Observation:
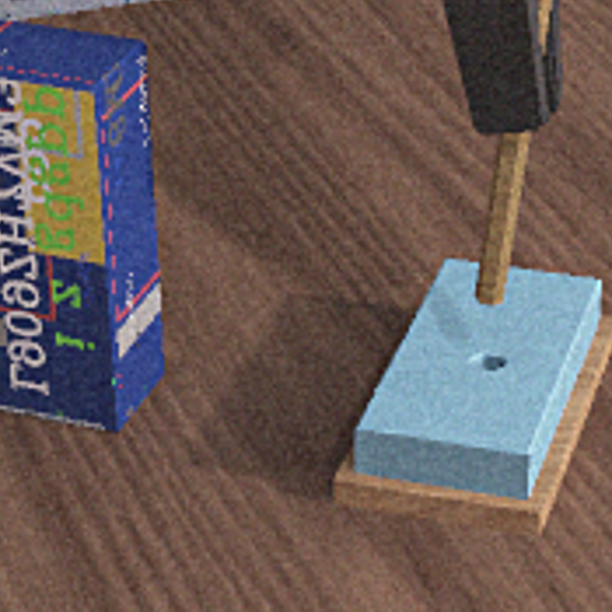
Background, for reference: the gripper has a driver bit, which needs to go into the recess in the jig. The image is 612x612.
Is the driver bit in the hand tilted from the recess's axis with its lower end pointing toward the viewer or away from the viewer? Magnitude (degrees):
Toward, 7 degrees

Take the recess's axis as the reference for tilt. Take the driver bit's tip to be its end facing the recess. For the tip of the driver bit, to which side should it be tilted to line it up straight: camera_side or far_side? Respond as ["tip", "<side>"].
["tip", "far_side"]

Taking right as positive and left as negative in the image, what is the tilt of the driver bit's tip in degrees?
-6°

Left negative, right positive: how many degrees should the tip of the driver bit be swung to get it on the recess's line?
6°

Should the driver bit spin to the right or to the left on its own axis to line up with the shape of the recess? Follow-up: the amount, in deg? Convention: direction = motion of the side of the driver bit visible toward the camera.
Unclear from this view: somewhere between 20 degrees left and 34 degrees right. A closer look or another angle would help.

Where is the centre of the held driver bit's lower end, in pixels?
[488, 301]

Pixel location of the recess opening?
[488, 360]

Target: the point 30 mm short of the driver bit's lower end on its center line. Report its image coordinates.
[511, 153]

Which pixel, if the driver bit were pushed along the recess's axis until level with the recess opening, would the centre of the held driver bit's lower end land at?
[486, 361]

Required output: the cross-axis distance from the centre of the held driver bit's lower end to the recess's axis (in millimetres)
1 mm
